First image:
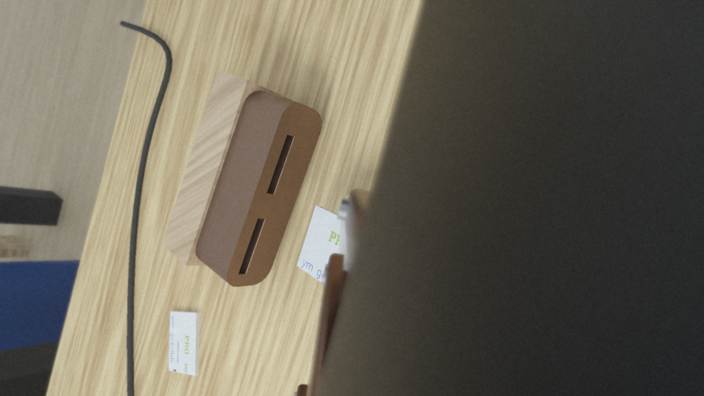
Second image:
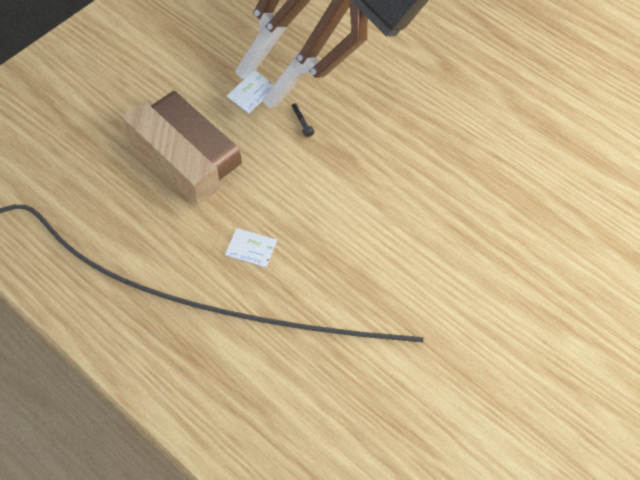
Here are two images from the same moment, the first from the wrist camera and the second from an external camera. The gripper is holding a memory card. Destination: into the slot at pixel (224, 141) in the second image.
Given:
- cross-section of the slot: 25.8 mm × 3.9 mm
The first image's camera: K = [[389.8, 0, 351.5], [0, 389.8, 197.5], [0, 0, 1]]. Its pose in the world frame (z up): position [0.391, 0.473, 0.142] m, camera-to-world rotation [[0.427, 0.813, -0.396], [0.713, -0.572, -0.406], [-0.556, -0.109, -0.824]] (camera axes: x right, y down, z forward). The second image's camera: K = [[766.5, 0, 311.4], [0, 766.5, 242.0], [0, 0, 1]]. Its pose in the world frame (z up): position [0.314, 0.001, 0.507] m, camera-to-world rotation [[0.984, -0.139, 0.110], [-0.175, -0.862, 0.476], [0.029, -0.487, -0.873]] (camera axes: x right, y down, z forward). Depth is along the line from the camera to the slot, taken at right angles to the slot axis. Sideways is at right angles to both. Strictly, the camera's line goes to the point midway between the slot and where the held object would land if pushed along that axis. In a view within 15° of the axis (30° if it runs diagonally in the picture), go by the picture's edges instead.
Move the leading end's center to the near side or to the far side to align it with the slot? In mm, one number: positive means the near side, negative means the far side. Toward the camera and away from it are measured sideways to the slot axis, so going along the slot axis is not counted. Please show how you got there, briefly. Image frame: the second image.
The second image: leading end at [237, 105], slot at [224, 141]
The first image: leading end at [307, 235], slot at [251, 246]
Let g be the gap along the axis, d the offset away from the second image's camera, and s the offset downward in the second image
s ≈ -16.9 mm
In the second image it looks 24.9 mm out along the axis: 0.94 g - 0.35 d - 0.01 s = 24.9
In the first image it looks -15.0 mm across the axis (down is positive): -0.84 d + 0.54 s = -15.0
Solving: g = 28.9 mm, d = 7.0 mm
=> 7.0
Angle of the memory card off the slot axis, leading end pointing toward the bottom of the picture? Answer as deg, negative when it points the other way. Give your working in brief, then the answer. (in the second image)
Leading end at [237, 105]
30 mm back along its center line: [263, 80]
If it were straight, that would be at [265, 85]
The difference has a component of 5.0 px toward the top of the picture
At about 1.27 px/mm, that's 5.0 / 1.27 = 3.9 mm
Its tail end leans asin(3.9 / 30) = 7° that way, so its leading end points toward the bottom of the picture
=> 7
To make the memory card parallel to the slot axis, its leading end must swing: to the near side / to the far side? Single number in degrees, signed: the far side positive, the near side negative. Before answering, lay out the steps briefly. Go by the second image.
Leading end at [237, 105]
30 mm back along its center line: [263, 80]
If it were straight, that would be at [265, 85]
The difference has a component of 1.6 px to the near side
At about 0.54 px/mm, that's 1.6 / 0.54 = 3.0 mm
Its tail end leans asin(3.0 / 30) = 6° that way, so its leading end points to the far side
=> -6
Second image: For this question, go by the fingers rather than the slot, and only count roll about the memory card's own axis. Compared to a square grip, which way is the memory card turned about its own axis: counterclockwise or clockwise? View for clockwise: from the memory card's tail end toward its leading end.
clockwise
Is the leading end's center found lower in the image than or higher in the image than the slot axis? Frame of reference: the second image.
higher
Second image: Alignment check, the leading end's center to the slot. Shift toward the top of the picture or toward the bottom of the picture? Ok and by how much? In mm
16.9 mm down
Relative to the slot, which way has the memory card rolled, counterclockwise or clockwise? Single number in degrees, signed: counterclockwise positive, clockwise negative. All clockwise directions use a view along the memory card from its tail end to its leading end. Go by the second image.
0
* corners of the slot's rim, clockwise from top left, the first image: [258, 218], [265, 219], [245, 273], [238, 274]
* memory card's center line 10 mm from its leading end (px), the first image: [324, 245]
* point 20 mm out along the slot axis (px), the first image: [282, 268]
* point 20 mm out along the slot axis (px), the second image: [244, 127]
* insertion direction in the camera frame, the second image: [-0.72, 0.60, -0.36]
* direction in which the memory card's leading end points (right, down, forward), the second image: [-0.67, 0.70, -0.24]
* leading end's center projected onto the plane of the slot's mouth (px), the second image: [209, 125]
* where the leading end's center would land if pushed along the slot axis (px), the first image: [259, 207]
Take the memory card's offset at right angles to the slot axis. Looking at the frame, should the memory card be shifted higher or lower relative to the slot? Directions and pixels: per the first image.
Lower
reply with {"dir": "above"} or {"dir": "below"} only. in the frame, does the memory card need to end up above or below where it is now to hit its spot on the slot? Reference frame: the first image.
{"dir": "below"}
